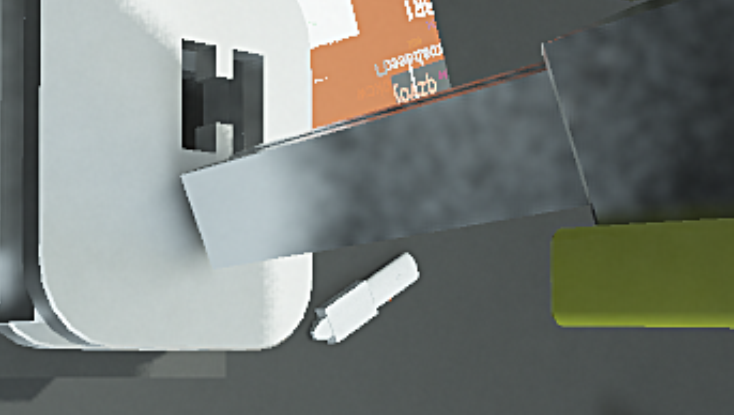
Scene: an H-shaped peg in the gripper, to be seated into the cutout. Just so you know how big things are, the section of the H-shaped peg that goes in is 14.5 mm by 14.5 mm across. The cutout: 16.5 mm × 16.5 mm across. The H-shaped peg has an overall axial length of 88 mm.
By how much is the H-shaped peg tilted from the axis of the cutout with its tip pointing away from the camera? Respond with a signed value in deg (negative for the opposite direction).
+1

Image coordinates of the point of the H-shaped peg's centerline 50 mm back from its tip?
[526, 138]

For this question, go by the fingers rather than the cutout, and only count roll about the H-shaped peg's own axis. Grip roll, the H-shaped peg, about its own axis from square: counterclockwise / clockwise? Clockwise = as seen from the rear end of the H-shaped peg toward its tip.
Counterclockwise

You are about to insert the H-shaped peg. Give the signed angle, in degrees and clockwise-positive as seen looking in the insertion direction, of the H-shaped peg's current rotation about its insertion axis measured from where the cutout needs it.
-22°

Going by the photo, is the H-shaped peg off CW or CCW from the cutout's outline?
It's off 22° CCW.

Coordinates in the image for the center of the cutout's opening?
[224, 100]

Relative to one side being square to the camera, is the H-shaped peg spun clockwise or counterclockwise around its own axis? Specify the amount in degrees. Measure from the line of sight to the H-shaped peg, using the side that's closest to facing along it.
Counterclockwise, 8°

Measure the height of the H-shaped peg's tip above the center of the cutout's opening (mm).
2.6 mm

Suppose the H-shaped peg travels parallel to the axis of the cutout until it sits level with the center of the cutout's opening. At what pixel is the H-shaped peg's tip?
[217, 209]

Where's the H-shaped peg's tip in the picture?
[229, 208]

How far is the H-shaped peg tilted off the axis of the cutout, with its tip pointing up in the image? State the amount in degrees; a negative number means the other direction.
-3

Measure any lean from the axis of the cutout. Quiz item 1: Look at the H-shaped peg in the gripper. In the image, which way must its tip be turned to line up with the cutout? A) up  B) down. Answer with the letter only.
A

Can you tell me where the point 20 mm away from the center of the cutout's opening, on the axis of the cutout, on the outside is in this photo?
[323, 73]

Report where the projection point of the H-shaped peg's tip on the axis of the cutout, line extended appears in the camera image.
[235, 97]

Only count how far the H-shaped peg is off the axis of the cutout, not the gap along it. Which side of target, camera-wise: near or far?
Near.

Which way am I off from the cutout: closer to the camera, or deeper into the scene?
Closer to the camera.
